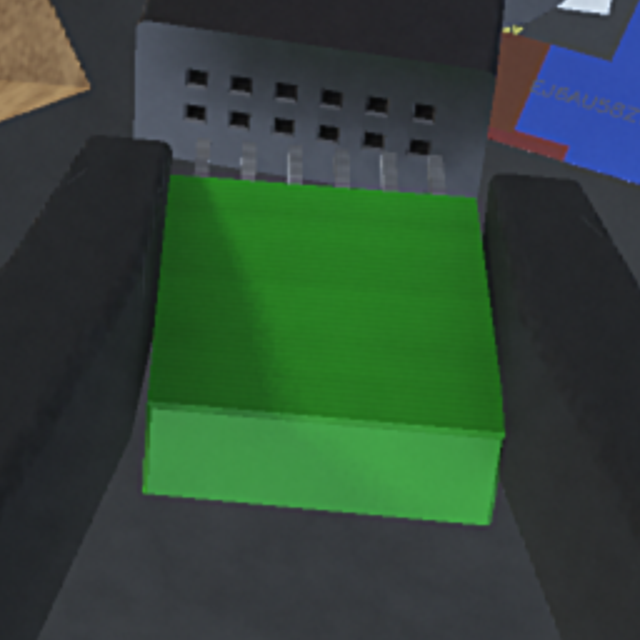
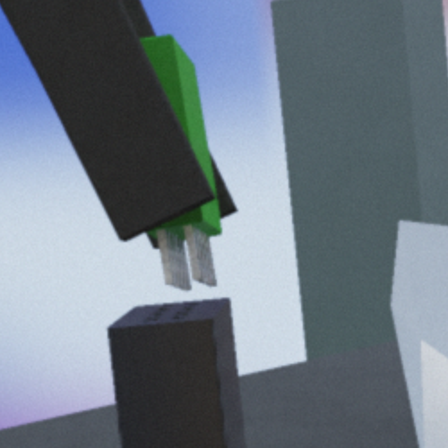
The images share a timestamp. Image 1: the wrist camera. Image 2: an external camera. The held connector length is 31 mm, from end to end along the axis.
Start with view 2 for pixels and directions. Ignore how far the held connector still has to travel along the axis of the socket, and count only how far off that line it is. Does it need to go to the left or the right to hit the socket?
left
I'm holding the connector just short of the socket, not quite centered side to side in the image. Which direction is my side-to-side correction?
Leftward.
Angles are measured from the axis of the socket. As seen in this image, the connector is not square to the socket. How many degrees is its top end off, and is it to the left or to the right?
3 degrees, to the left
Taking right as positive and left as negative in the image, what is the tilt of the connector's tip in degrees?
3°
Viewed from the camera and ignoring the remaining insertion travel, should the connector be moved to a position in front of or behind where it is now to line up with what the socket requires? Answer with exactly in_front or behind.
in_front
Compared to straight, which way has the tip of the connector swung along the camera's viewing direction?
Toward the camera
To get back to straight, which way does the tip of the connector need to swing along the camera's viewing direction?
Away from the camera
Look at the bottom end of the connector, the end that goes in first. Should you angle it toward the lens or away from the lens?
away
